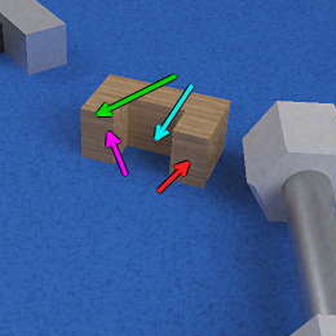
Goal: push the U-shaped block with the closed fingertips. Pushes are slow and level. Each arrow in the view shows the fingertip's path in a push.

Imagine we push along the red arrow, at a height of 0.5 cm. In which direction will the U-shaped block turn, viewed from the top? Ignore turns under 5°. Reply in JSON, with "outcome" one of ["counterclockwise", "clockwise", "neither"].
{"outcome": "counterclockwise"}
